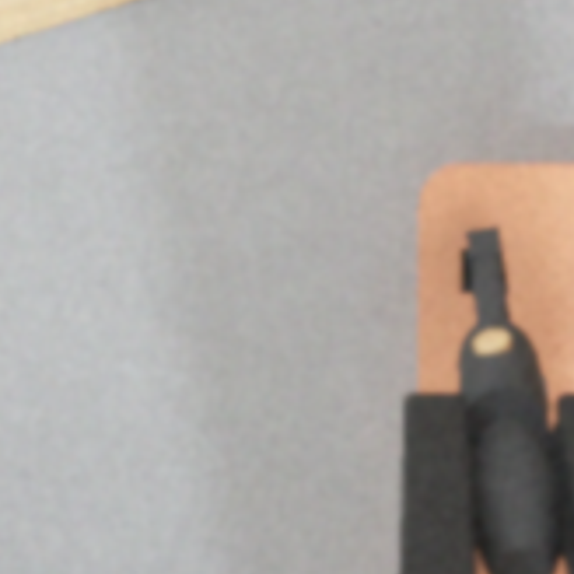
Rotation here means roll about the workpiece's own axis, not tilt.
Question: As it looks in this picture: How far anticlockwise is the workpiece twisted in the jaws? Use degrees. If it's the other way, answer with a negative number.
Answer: +11
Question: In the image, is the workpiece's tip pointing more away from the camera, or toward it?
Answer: away
